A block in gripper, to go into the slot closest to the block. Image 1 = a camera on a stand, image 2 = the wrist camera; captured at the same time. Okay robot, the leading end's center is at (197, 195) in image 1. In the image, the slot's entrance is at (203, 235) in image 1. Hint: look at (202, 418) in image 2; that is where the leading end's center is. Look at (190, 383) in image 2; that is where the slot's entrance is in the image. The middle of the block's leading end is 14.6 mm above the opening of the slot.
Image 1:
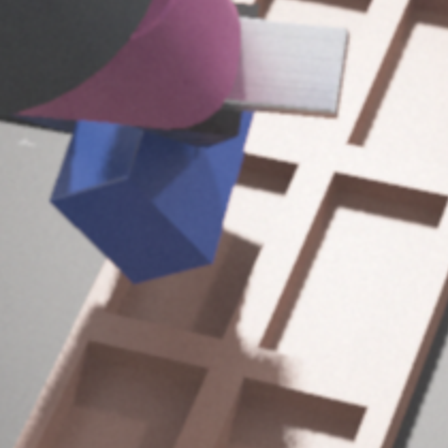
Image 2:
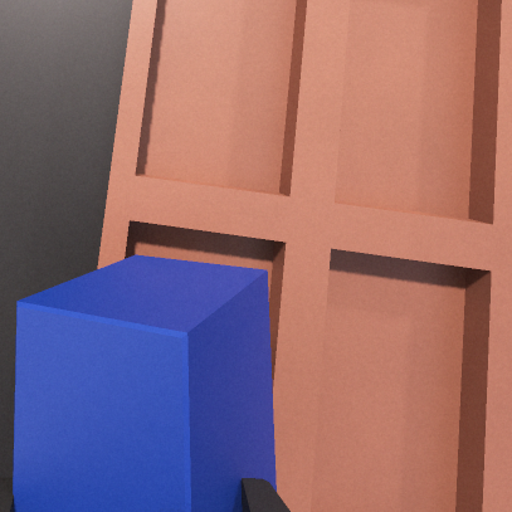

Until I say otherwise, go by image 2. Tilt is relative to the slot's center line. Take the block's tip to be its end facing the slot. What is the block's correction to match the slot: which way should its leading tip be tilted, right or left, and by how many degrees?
Left, 28 degrees
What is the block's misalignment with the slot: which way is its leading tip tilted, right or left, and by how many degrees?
Right, 28 degrees
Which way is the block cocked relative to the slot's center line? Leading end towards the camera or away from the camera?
away
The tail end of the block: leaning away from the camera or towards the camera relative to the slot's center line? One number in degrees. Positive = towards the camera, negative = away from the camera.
8
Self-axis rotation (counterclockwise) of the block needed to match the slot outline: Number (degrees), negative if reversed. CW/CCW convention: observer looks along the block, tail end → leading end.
-8
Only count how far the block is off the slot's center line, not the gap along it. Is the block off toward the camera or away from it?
toward
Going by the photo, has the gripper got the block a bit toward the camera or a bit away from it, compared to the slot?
A bit toward the camera, 1 mm.
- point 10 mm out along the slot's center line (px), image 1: (198, 210)
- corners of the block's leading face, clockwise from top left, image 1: (183, 131), (256, 109), (212, 263), (136, 283)
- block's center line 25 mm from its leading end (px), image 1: (135, 130)
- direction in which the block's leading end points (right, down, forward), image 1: [0.53, 0.57, 0.63]
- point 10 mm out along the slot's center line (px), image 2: (197, 410)
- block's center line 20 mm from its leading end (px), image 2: (146, 486)
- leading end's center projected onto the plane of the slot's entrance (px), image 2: (191, 379)
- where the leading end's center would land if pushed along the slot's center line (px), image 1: (205, 233)
